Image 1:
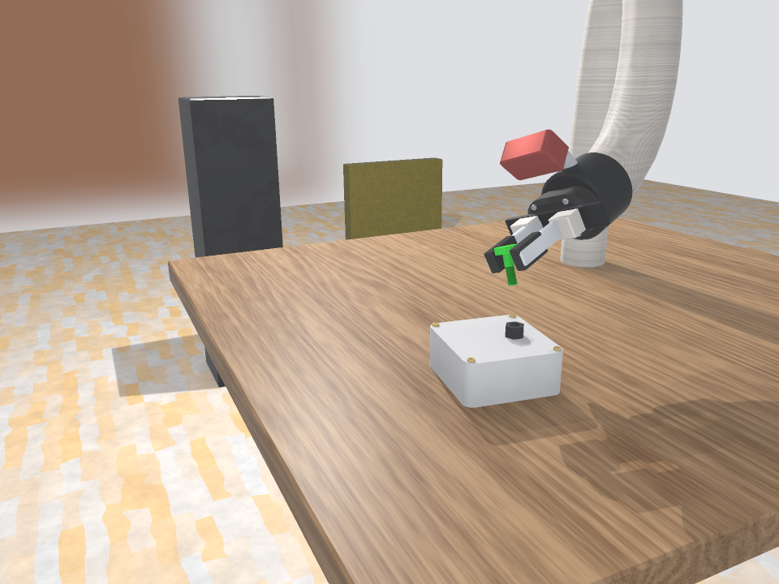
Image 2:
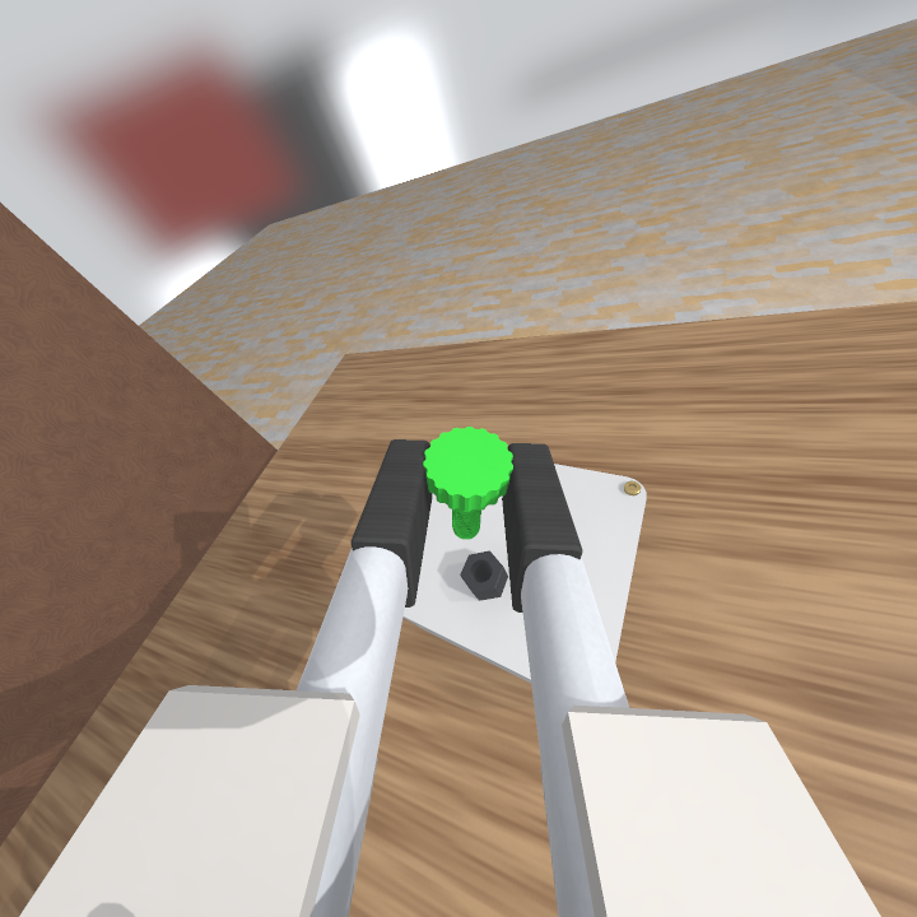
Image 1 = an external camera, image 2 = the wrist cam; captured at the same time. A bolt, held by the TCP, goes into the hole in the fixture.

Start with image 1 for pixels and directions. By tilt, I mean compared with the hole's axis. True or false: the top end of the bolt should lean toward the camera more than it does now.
True
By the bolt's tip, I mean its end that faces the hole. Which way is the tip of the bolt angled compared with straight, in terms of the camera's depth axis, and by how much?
Toward the camera, 11°
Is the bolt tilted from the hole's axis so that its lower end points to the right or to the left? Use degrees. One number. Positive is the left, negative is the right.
-13
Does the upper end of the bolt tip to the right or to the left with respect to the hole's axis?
left
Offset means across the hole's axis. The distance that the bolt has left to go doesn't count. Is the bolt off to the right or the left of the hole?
It's off to the left.
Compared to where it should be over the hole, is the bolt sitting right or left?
left
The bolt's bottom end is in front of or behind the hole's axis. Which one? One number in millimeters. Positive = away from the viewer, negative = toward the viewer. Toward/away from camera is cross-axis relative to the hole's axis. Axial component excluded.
1.9
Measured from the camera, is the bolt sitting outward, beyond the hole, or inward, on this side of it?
Outward
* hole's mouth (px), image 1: (514, 324)
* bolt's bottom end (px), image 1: (512, 284)
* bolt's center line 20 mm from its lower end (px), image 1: (508, 260)
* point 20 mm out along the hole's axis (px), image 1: (516, 301)
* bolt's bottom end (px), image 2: (466, 527)
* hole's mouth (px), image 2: (481, 570)
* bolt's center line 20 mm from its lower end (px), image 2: (467, 489)
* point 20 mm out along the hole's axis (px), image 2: (466, 548)
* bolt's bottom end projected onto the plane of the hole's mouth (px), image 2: (491, 568)
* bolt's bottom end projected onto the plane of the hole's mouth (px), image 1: (510, 323)
